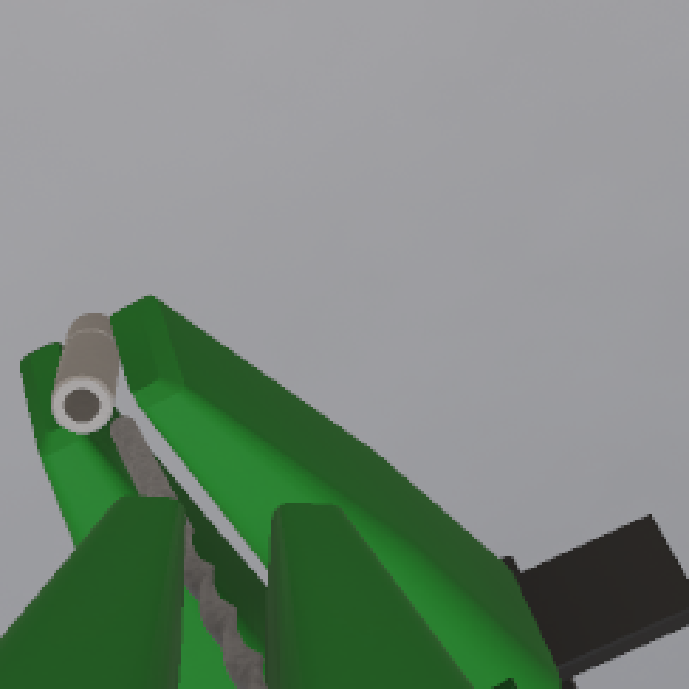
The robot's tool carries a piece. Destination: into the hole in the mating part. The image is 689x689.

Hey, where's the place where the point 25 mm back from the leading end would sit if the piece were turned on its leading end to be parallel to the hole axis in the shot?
[110, 530]

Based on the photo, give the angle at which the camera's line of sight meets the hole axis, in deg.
23

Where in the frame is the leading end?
[122, 427]

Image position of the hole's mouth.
[81, 405]

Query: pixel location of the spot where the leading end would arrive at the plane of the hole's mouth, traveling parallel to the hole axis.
[127, 387]

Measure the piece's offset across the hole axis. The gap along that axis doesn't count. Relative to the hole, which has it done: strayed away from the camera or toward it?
toward

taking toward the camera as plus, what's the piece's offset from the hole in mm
+3.2 mm

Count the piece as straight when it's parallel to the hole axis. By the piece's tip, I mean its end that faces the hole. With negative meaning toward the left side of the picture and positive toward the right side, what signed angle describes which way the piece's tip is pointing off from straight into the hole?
-14°

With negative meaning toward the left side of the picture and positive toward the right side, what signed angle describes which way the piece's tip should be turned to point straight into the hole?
+14°

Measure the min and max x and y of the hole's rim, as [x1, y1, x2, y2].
[63, 388, 99, 422]

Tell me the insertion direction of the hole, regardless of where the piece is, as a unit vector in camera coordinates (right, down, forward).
[-0.01, -0.28, 0.96]

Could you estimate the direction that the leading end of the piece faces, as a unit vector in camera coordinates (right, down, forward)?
[-0.25, -0.26, 0.93]

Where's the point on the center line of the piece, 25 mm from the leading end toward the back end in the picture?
[172, 523]

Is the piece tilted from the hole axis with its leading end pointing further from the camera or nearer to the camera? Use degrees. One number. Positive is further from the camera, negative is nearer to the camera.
3

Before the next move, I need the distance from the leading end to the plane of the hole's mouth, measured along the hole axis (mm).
12.0
